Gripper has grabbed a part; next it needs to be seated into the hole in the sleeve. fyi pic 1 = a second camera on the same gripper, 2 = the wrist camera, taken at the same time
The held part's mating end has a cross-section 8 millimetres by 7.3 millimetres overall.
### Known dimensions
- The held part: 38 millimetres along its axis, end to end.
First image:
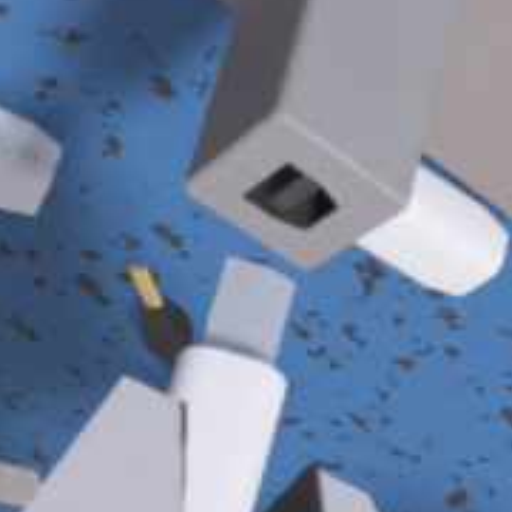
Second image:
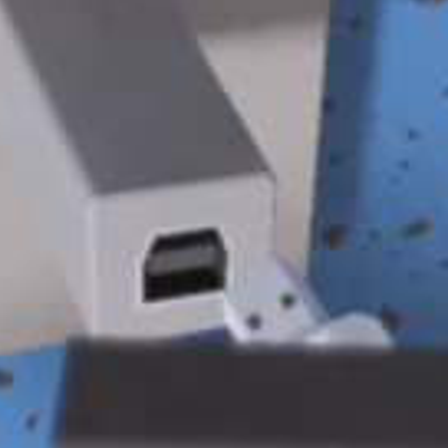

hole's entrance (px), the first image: (293, 199)
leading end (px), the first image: (258, 285)
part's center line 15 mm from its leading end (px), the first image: (221, 412)
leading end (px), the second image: (263, 297)
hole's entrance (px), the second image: (185, 264)
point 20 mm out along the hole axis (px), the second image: (258, 406)
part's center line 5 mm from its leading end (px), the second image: (284, 331)
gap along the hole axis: 7.6 mm
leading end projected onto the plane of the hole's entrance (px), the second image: (235, 246)
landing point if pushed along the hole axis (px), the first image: (274, 224)

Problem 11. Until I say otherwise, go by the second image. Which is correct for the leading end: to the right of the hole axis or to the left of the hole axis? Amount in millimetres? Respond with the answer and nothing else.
5.0 mm right

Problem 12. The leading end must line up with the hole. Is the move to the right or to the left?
left

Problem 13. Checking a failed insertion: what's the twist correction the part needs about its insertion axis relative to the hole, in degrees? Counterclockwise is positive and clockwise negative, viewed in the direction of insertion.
-28°

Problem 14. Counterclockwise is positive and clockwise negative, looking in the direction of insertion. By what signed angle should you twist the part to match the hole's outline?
-28°

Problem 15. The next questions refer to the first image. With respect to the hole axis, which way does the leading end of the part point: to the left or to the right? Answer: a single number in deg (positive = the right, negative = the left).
1

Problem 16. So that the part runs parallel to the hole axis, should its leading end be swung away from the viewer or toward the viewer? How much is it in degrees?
2° away
